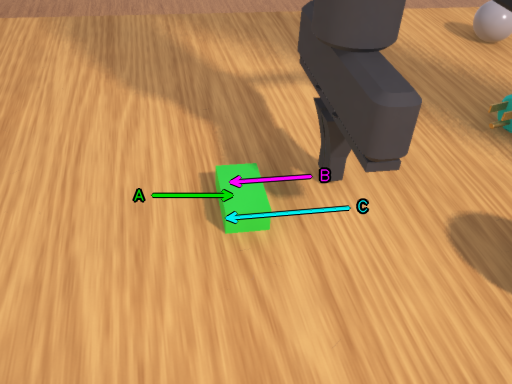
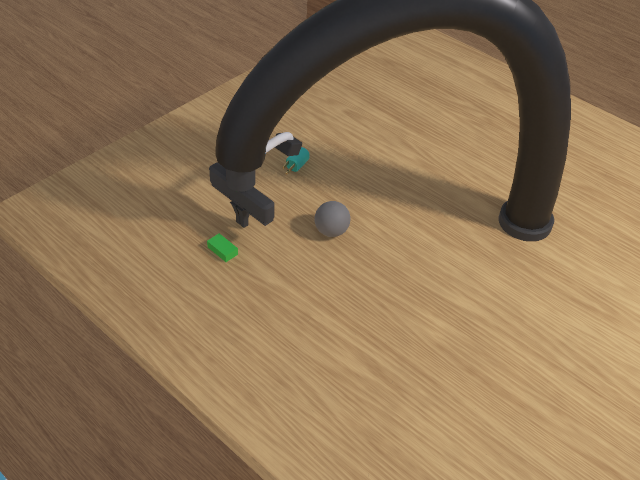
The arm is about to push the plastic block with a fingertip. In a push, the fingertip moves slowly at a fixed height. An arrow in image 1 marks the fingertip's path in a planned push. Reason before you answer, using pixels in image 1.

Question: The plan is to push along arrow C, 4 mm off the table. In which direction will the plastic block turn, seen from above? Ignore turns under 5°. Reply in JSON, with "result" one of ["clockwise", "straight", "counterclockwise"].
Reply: Center of mass: [241, 196]
Path: [348, 208] to [227, 218]
Looking along the push, its line passes 14 mm left of the center of mass.
Pushing on the left turns it clockwise.
Answer: {"result": "clockwise"}
